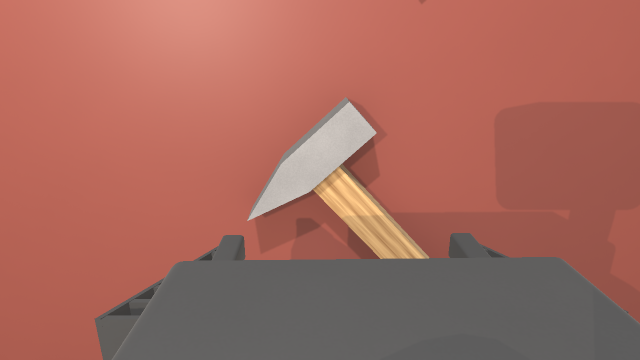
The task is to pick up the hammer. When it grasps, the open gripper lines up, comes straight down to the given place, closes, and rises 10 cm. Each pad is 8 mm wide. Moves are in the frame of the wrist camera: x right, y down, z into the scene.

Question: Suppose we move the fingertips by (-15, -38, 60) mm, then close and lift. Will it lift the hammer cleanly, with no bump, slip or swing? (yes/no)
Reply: yes

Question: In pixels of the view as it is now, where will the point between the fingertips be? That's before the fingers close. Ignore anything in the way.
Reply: (314, 163)

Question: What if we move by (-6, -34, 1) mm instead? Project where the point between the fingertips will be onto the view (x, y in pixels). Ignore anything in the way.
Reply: (333, 166)

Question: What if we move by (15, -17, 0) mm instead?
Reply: (382, 206)

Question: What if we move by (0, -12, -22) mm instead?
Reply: (351, 222)

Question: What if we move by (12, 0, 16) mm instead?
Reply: (370, 240)

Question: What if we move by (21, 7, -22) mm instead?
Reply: (408, 275)

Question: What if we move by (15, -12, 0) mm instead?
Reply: (383, 217)

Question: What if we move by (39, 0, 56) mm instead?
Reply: (410, 229)
